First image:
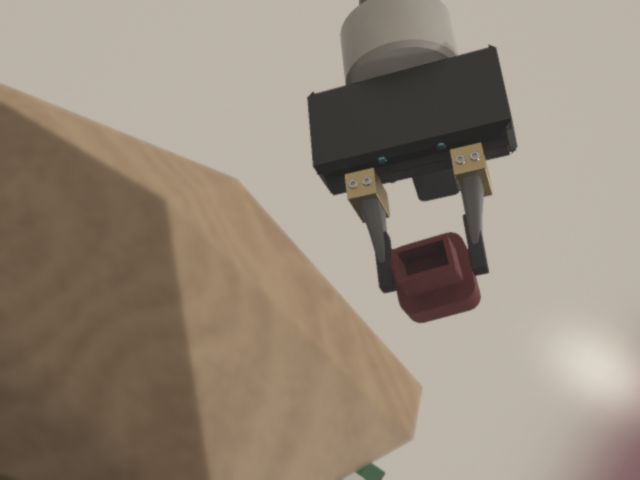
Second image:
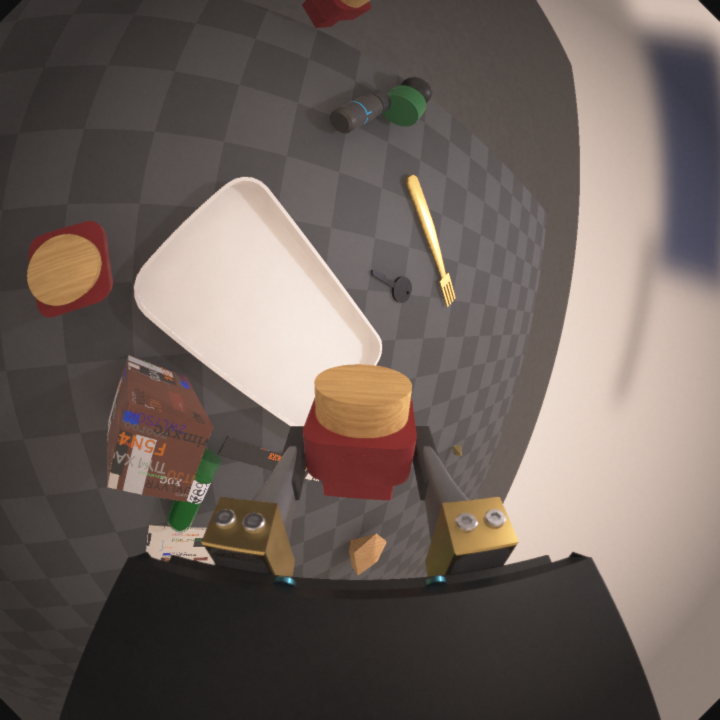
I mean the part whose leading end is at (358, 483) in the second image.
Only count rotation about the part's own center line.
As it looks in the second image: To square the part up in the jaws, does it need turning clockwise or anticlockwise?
Anticlockwise
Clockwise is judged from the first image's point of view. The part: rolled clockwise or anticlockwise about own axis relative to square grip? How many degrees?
Anticlockwise, 4°
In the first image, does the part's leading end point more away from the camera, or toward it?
Toward
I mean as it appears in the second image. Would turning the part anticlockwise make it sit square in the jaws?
Yes
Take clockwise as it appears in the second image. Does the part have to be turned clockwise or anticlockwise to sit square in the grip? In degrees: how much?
Anticlockwise, 4°
